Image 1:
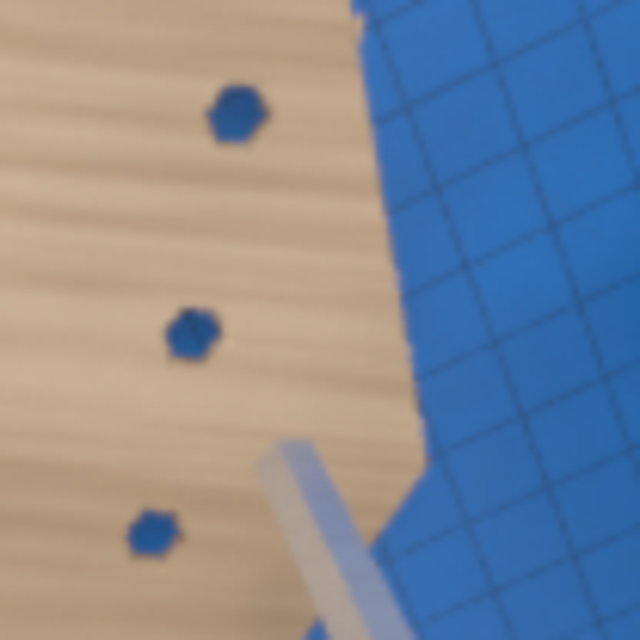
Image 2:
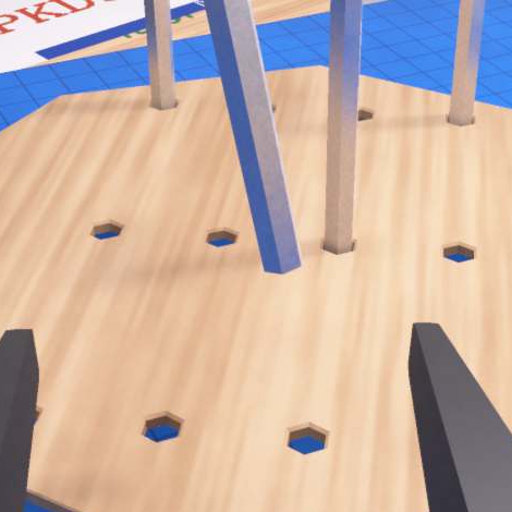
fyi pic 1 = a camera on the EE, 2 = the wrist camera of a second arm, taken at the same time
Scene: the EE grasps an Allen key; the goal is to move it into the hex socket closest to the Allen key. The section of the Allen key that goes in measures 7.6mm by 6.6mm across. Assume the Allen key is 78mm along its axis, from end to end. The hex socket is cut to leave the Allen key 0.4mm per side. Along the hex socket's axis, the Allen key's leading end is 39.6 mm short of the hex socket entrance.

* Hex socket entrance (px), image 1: (195, 337)
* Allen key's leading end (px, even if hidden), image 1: (286, 463)
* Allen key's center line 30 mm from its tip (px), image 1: (361, 617)
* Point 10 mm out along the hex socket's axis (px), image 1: (217, 356)
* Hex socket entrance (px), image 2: (306, 438)
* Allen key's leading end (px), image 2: (283, 265)
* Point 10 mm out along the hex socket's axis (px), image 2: (307, 398)
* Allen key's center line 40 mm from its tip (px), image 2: (235, 41)
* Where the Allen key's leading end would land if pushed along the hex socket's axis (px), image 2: (283, 436)
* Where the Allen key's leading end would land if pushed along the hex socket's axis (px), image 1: (189, 369)
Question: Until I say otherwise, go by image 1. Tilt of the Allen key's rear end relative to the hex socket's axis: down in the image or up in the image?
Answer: Down
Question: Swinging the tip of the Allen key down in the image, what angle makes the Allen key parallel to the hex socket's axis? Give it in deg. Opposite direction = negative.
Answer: 11
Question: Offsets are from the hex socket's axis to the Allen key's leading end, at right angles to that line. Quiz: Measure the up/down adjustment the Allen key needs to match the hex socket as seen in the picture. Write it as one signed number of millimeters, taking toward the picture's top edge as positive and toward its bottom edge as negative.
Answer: +4.5 mm
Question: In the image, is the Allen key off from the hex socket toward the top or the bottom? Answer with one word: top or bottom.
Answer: bottom
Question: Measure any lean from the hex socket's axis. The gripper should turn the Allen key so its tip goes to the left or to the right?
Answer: So the tip goes to the left.
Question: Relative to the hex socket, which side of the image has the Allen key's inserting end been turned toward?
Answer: Right
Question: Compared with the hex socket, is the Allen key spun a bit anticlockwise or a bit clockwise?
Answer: anticlockwise
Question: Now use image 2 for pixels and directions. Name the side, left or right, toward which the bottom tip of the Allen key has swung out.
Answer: right
